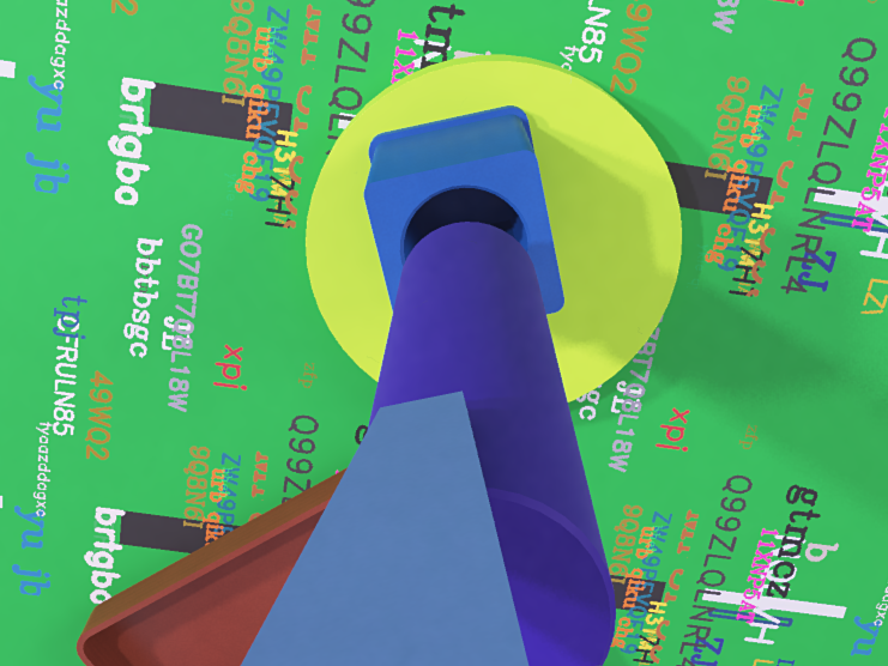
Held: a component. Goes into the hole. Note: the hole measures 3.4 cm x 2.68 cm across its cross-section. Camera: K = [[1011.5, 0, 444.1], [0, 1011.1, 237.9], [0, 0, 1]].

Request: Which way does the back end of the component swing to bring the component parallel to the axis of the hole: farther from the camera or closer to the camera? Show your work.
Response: If it were straight, the component would be seen about 21° from end-on
It's seen about 17° from end-on
Its back end leans 21 - 17 = 4° closer to the camera, so its tip points farther from the camera
Answer: Farther

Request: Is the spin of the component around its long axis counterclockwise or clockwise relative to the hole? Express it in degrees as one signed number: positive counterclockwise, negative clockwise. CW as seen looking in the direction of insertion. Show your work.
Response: Across its tip, its midline runs from [404, 300] to [532, 275]
Matched to the hole, that would run from [404, 300] to [532, 275]
So it's rolled about 0°
Answer: 0

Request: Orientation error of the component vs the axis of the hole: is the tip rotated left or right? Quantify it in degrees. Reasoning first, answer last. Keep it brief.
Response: Tip at [468, 288]
50 mm back along its center line: [469, 362]
If it were straight, that would be at [475, 377]
The difference has a component of 5.1 px left
At about 5.09 px/mm, that's 5.1 / 5.09 = 1.0 mm
Its back end leans asin(1.0 / 50) = 1° that way, so its tip points right
Answer: 1° right

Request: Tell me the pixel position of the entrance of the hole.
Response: [465, 248]

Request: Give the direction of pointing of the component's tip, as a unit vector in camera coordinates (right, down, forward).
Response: [0.02, -0.25, 0.97]

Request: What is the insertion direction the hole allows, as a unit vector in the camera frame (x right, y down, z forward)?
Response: [-0.01, -0.31, 0.95]

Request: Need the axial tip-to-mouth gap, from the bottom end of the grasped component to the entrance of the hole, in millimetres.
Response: 30.2

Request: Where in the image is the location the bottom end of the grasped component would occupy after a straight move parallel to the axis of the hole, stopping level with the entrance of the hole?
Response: [465, 249]
